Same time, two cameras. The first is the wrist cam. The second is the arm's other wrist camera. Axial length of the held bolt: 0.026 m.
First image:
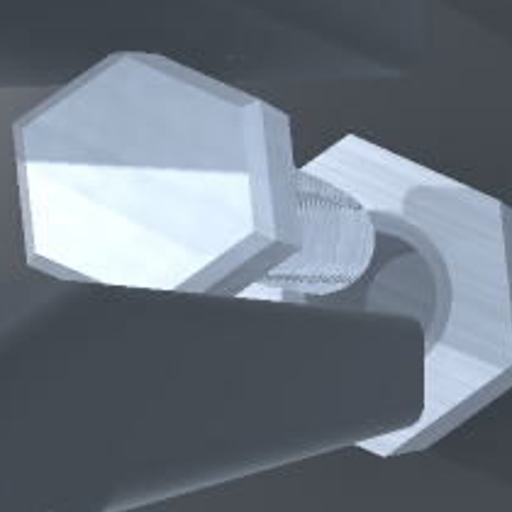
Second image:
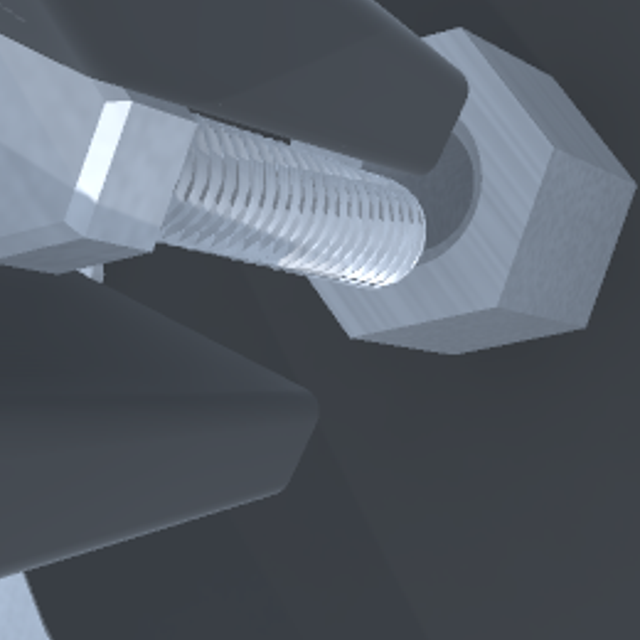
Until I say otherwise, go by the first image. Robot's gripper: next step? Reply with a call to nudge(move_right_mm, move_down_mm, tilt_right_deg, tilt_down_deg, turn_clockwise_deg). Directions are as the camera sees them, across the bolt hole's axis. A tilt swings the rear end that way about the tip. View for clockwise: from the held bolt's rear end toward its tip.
nudge(1.8, 2.8, 0, 0, 0)
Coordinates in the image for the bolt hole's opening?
[367, 295]
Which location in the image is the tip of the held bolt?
[321, 239]
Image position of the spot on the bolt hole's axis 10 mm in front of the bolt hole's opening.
[319, 284]
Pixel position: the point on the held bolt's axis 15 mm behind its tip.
[232, 210]
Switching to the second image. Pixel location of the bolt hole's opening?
[405, 183]
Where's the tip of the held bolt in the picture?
[379, 234]
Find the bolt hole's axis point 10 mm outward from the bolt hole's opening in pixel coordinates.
[297, 145]
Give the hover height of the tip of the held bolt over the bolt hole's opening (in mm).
3
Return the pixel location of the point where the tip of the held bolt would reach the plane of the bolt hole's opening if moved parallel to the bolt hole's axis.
[408, 242]
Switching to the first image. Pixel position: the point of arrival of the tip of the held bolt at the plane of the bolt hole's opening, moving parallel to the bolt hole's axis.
[335, 244]
